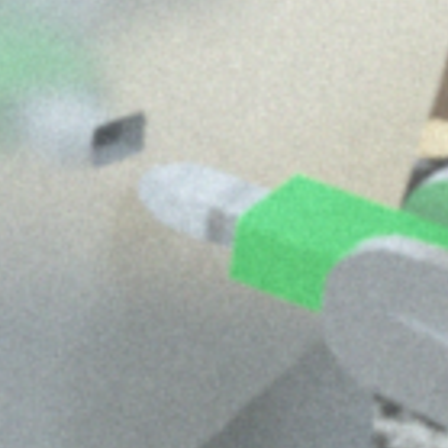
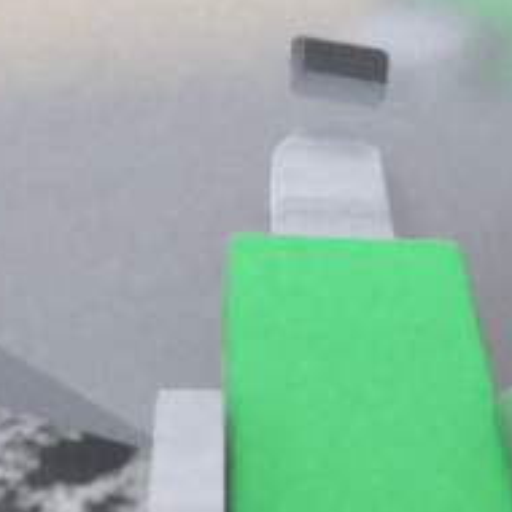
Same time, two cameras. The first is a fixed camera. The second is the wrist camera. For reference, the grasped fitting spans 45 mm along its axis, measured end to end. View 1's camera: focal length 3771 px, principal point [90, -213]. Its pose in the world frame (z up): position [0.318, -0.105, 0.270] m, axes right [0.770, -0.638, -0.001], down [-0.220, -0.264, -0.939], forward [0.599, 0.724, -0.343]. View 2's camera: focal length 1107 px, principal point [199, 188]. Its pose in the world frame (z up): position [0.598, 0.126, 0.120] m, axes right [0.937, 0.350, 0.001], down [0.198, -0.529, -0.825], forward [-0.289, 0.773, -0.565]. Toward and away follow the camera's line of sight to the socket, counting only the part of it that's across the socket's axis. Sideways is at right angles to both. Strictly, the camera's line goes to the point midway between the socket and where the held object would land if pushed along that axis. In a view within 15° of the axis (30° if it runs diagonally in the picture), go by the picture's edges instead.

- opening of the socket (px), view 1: [119, 139]
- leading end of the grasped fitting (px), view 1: [147, 181]
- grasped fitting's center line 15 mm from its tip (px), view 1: [258, 222]
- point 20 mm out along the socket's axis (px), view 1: [231, 197]
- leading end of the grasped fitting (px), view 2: [319, 139]
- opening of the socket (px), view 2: [338, 72]
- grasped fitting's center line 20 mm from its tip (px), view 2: [341, 325]
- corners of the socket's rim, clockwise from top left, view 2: [291, 33], [390, 50], [384, 110], [288, 93]
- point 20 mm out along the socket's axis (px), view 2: [264, 203]
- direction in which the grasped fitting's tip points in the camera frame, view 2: [0.01, -0.66, 0.75]
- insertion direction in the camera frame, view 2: [0.35, -0.53, 0.77]
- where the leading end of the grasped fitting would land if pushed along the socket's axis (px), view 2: [335, 110]
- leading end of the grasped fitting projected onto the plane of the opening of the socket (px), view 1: [119, 166]
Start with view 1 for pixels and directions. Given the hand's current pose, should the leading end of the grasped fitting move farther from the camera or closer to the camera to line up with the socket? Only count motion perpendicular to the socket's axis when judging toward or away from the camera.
closer
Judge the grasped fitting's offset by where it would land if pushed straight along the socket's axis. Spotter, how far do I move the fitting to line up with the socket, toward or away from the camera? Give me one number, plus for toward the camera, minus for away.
+2.2 mm
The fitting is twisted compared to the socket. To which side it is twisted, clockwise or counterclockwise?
Clockwise
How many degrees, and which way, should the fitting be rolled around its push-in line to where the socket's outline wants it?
4° counterclockwise.
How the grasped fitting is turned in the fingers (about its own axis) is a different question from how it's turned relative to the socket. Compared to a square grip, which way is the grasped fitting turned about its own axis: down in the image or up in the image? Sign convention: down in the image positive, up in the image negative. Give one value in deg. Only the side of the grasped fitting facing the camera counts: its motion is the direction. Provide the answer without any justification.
-4
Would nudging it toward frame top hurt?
No
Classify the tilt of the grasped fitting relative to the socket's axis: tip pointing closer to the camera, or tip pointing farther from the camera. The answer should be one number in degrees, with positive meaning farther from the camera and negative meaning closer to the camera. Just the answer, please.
-20
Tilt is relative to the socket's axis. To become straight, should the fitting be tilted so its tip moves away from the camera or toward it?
It should be tilted so its tip moves away from the camera.
